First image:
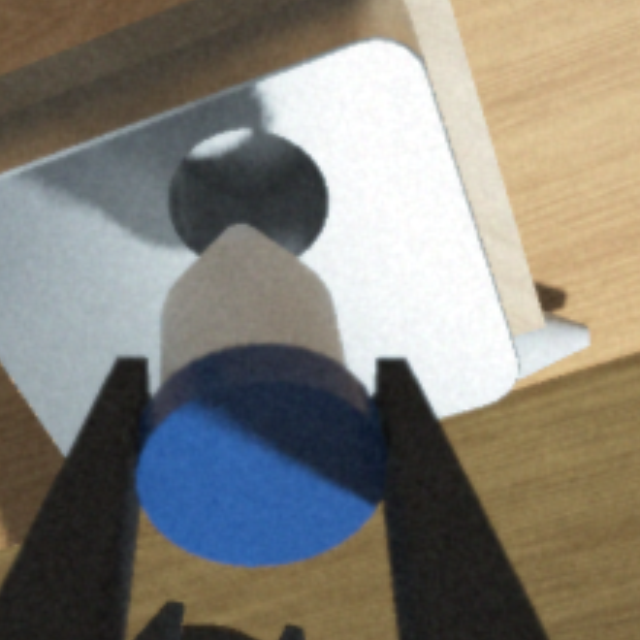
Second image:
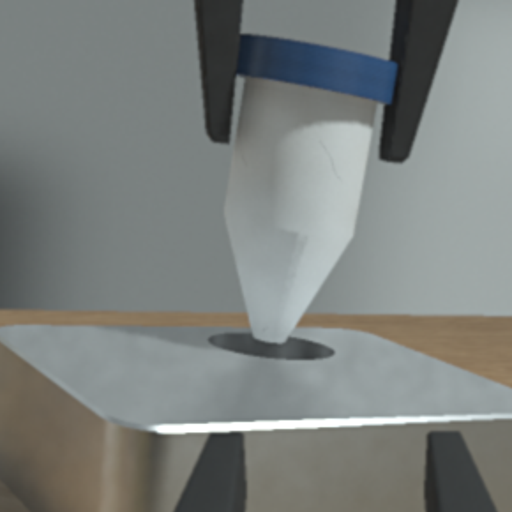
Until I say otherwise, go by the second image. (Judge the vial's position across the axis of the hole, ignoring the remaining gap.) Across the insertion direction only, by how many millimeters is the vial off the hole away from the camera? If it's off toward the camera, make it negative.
-6.2 mm
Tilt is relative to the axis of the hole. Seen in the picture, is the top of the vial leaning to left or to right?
right
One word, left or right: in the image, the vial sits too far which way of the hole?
left
